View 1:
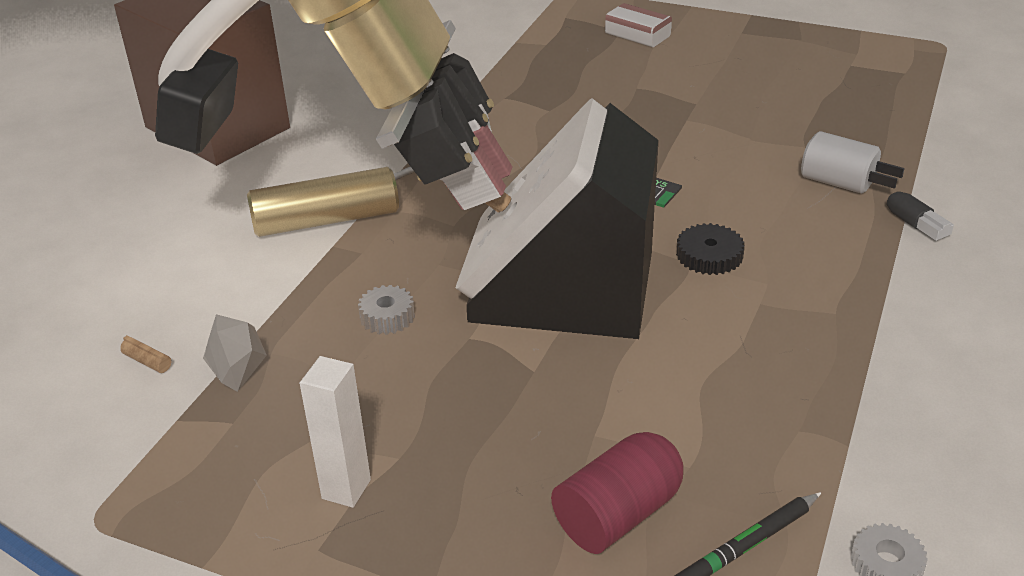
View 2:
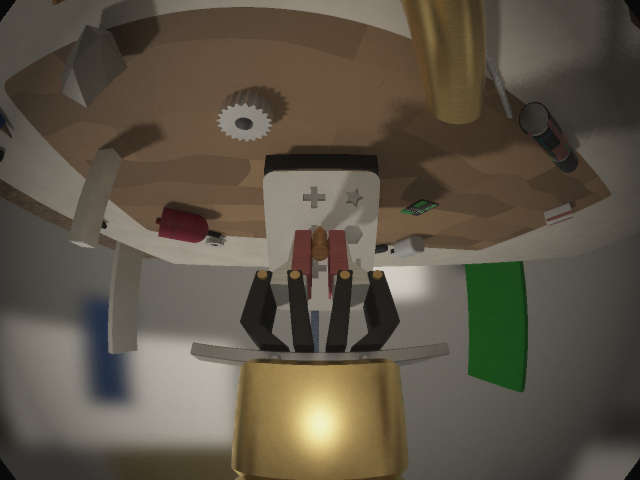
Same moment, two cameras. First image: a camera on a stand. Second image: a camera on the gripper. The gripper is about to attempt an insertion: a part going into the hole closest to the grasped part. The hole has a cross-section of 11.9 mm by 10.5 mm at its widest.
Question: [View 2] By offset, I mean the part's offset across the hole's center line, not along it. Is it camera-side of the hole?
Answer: Yes.
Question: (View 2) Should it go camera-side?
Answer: No.
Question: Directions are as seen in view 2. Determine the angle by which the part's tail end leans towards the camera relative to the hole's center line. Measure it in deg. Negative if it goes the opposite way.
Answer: 0
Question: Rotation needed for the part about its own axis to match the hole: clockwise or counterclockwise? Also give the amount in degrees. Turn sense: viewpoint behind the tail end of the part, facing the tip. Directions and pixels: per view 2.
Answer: 0°
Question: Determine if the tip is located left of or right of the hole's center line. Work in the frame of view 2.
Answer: right
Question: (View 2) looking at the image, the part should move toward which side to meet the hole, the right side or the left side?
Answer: the left side
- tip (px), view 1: [506, 204]
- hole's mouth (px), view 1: [510, 210]
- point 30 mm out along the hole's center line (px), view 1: [463, 176]
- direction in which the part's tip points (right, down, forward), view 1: [0.79, 0.55, 0.25]
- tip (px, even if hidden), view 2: [319, 234]
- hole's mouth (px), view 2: [314, 234]
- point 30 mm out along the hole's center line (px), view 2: [313, 255]
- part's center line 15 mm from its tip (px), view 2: [319, 244]
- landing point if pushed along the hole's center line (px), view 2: [319, 233]
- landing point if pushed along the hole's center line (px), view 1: [510, 207]
